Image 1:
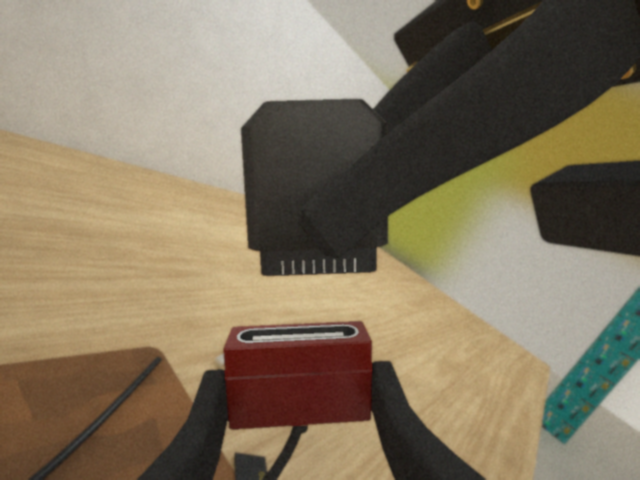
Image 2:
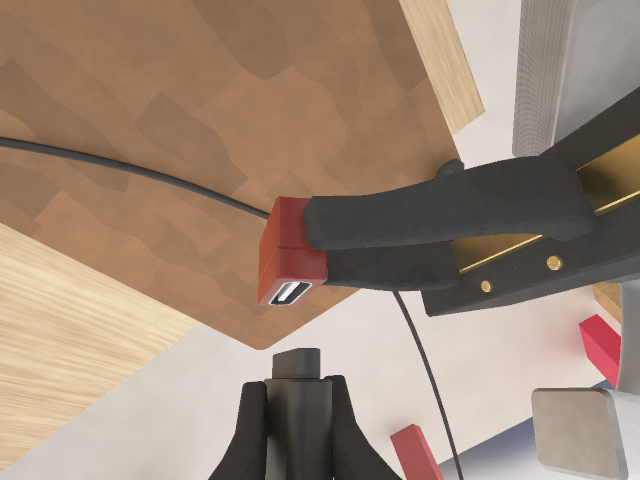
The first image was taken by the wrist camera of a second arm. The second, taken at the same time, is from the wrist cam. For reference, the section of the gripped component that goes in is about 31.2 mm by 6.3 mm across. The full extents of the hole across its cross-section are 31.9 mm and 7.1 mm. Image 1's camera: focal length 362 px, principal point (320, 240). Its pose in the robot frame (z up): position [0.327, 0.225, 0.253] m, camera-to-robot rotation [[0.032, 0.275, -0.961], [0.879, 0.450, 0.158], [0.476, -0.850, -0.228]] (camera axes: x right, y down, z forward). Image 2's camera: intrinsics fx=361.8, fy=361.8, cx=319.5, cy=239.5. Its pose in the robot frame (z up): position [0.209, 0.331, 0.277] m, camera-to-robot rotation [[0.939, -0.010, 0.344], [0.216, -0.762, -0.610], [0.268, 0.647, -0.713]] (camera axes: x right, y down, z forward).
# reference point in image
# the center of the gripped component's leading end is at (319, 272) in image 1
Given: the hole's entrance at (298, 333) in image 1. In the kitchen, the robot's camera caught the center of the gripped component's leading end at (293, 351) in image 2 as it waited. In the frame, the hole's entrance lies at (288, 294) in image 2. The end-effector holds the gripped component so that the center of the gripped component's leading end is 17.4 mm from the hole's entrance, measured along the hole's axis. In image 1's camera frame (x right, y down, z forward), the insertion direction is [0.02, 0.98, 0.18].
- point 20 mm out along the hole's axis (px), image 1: (296, 263)
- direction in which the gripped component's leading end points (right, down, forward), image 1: [0.03, 0.99, 0.15]
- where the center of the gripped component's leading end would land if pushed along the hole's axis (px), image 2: (293, 290)
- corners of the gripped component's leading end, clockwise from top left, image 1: (262, 271), (374, 267), (378, 272), (259, 277)
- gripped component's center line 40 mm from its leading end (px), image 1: (314, 117)

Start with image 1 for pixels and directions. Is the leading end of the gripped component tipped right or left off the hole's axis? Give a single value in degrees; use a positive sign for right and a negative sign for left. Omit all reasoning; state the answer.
1

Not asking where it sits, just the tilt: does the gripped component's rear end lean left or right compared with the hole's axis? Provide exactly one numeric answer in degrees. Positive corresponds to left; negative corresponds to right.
1
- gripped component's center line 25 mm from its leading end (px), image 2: (291, 455)

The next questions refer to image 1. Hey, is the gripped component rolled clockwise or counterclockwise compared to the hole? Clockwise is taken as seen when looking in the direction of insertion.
clockwise

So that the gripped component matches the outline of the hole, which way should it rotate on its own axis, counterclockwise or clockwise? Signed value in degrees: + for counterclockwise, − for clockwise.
3
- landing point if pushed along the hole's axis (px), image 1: (320, 332)
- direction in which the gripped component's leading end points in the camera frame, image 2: [0.00, -0.93, 0.36]
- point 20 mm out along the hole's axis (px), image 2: (288, 362)

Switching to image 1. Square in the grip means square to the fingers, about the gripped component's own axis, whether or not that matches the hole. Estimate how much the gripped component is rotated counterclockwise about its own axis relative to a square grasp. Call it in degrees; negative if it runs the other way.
-15

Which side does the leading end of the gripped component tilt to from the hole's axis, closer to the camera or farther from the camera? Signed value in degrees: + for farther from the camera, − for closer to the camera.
-2

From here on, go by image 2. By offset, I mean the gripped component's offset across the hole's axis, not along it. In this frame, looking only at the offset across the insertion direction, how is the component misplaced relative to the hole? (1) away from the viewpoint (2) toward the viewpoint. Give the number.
2

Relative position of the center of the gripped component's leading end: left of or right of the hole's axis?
right

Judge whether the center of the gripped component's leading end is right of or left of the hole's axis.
right
